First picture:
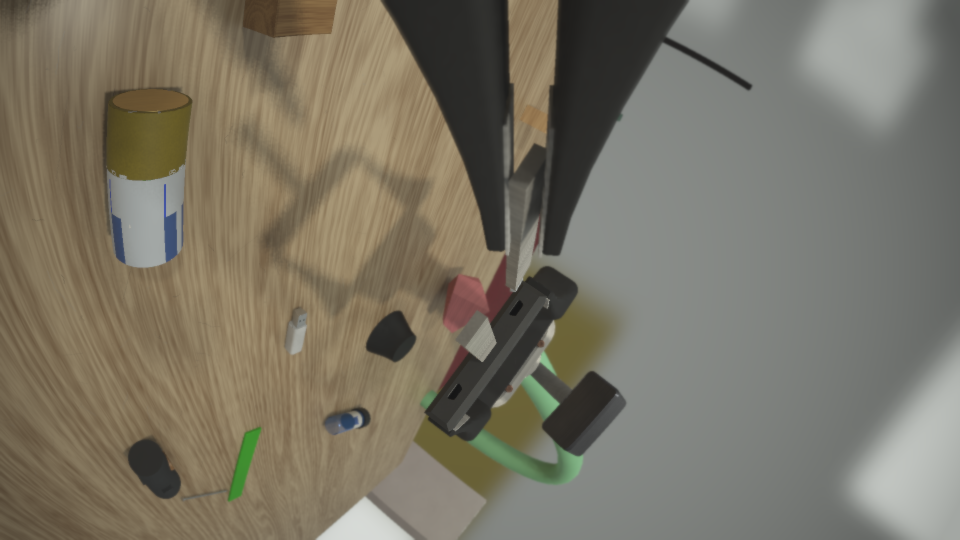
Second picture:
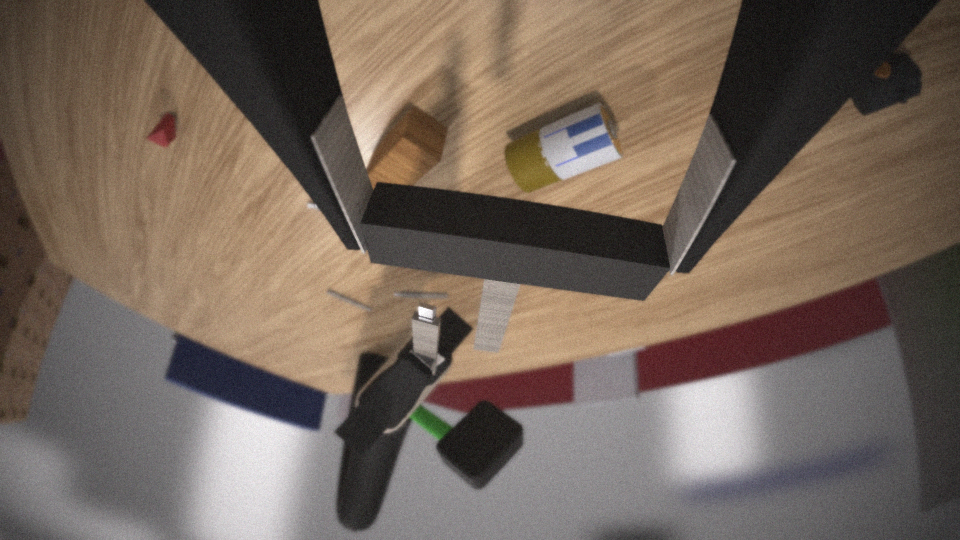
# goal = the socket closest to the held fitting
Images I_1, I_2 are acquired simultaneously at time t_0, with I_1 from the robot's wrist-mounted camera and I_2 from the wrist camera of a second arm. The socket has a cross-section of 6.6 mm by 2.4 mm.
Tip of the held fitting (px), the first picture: [516, 284]
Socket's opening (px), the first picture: [516, 308]
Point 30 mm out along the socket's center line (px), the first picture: [517, 287]
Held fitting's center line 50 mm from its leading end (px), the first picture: [526, 199]
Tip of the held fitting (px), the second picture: [426, 306]
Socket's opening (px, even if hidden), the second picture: [424, 251]
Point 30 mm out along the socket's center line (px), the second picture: [429, 310]
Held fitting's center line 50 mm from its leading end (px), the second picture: [425, 361]
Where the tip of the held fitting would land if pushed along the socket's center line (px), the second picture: [421, 248]
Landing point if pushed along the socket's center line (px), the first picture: [516, 305]
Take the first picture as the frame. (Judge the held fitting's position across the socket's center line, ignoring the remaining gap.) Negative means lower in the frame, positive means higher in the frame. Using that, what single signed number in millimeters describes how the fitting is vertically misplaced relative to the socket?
+1.3 mm
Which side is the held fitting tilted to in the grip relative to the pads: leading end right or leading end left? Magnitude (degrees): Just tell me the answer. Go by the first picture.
Left, 2°
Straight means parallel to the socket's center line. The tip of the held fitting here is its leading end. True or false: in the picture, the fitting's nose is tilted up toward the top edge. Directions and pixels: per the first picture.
False
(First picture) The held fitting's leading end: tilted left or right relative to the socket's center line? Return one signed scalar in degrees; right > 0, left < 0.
-2
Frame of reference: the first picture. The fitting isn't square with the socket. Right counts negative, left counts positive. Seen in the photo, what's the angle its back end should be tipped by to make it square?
2°
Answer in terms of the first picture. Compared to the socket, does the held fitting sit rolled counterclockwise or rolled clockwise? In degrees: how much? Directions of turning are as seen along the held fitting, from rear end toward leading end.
Counterclockwise, 6°
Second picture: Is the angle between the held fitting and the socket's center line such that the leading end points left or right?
Right
